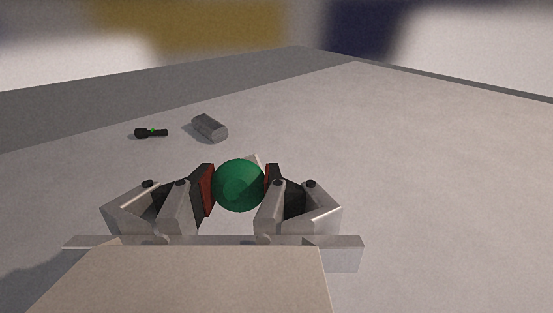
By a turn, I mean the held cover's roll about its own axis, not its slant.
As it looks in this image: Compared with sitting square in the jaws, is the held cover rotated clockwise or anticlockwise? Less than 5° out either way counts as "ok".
anticlockwise

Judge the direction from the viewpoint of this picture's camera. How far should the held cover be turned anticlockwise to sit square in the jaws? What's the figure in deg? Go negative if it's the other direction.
-22
